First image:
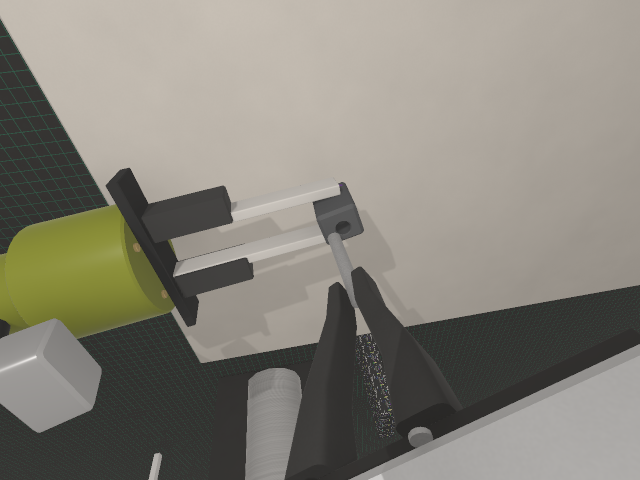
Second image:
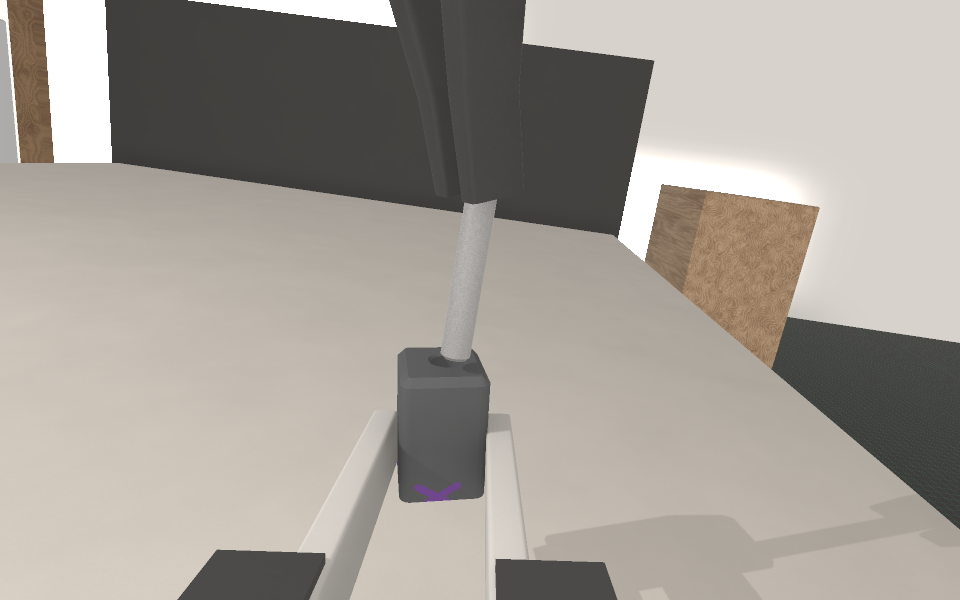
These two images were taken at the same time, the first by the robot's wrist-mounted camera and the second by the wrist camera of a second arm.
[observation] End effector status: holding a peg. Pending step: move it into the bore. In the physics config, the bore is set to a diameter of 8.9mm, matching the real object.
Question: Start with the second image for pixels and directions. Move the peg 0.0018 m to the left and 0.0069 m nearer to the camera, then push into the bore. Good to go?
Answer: No. That move goes the wrong way. Tilt the peg's rear end 7° to the left and 4° nearer to the camera, pivoting on its tip. Shift the peg 0.0018 m to the left and 0.0069 m further from the camera. Then push it straight in.
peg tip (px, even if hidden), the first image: (333, 236)
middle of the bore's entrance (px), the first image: (343, 228)
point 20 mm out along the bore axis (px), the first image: (350, 247)
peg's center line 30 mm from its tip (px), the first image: (347, 272)
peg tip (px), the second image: (454, 358)
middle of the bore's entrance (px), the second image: (447, 359)
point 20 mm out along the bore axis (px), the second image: (450, 284)
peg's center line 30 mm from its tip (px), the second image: (474, 236)
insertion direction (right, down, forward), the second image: [-0.05, 0.96, 0.28]
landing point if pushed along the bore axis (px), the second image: (454, 370)
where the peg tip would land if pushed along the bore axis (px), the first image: (332, 233)

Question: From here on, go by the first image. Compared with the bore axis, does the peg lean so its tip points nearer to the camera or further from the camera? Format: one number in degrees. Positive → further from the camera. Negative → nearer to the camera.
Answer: -7

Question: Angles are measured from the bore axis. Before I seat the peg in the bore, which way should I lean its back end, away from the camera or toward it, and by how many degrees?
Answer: Toward the camera, by 7 degrees.
